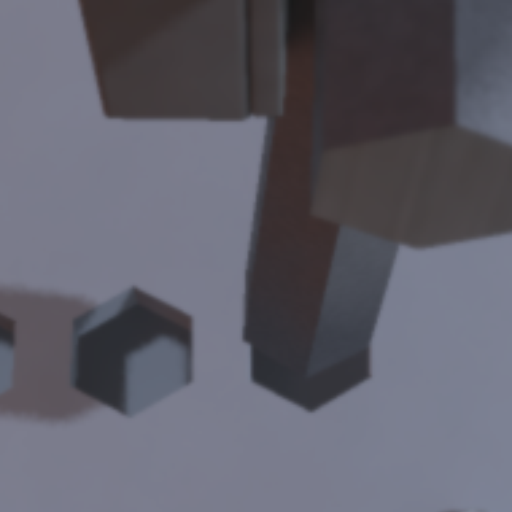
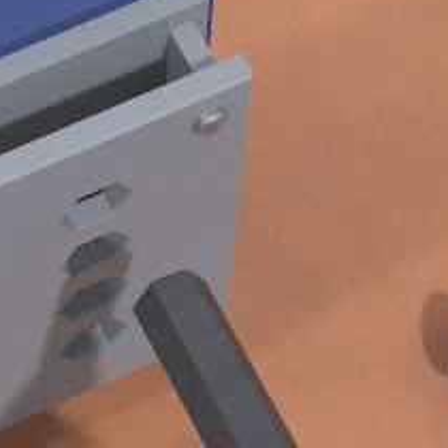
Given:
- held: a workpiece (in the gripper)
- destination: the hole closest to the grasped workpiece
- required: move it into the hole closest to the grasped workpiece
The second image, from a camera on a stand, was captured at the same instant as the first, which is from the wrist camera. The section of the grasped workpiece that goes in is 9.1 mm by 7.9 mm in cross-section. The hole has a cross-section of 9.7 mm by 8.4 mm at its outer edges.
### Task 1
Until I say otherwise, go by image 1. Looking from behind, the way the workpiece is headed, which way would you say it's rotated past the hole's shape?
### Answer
Clockwise.
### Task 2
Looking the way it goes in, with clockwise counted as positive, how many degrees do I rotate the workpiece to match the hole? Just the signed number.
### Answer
-3
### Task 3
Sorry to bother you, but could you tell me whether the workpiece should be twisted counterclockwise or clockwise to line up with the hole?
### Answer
Counterclockwise
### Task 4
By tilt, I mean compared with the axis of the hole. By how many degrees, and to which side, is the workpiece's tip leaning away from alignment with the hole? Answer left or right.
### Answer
5 degrees, left
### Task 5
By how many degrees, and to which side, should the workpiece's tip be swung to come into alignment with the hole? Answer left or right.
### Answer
5 degrees, right
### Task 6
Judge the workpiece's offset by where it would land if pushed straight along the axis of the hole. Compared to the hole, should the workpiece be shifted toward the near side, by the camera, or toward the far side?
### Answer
Toward the far side, 3 mm.
